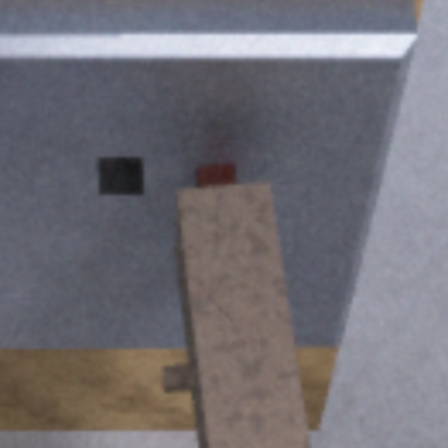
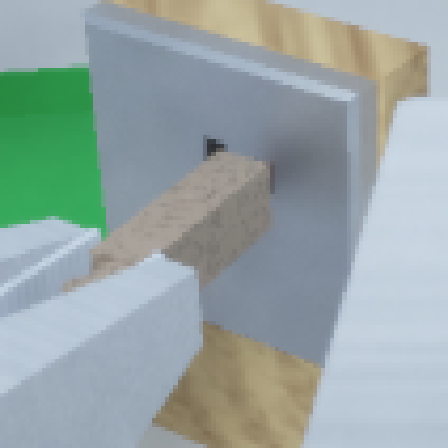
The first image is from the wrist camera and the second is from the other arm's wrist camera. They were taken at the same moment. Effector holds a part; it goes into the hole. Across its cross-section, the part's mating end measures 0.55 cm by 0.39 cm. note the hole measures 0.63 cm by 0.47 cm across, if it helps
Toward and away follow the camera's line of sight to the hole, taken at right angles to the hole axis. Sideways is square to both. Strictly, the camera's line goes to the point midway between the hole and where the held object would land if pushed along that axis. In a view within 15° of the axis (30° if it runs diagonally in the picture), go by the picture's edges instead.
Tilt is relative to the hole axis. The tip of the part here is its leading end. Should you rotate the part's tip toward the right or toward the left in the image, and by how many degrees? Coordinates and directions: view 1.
Toward the right, 6°
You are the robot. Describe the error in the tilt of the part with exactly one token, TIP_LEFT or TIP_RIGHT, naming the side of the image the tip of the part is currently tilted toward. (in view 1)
TIP_LEFT
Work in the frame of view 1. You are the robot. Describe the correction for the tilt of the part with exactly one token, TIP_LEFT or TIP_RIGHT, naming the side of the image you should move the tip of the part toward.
TIP_RIGHT
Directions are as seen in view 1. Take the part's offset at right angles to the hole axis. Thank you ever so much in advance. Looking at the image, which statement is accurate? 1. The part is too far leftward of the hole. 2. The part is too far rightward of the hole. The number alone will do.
2
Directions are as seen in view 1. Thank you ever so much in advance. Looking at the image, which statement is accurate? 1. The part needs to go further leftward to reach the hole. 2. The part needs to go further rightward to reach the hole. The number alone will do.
1
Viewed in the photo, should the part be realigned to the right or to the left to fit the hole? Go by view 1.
Left
